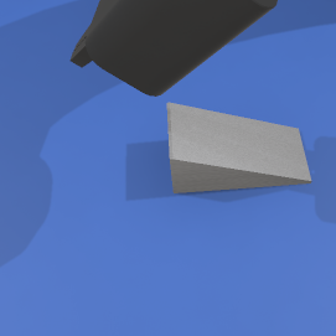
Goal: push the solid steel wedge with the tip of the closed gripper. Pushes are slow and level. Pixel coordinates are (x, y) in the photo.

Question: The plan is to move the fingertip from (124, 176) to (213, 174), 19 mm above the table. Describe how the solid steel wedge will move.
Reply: It slides, and turns counterclockwise by about 35° (seen from above).
